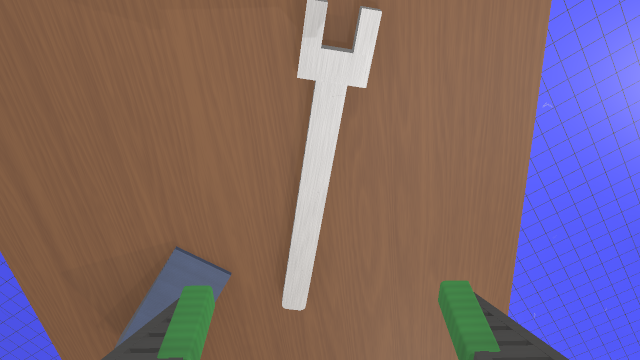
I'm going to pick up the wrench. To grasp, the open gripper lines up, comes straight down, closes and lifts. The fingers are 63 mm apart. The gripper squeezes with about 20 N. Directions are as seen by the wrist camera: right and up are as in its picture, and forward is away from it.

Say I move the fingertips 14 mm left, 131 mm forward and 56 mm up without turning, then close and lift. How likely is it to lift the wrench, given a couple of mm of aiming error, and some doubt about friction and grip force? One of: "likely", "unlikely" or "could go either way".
likely

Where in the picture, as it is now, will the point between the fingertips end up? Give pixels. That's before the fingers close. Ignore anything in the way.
(298, 138)
